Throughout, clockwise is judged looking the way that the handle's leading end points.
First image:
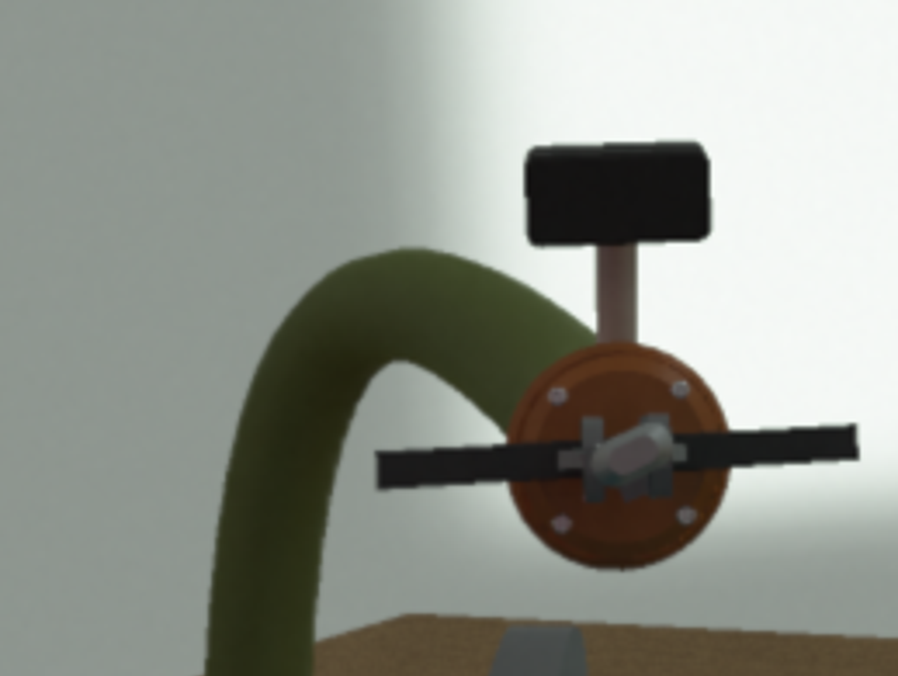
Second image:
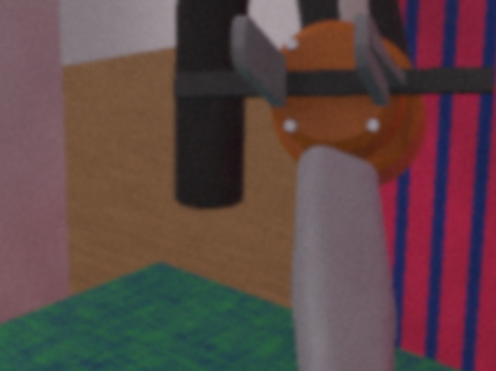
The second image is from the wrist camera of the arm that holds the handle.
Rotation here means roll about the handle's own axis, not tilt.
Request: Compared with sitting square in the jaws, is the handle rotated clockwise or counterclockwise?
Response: clockwise
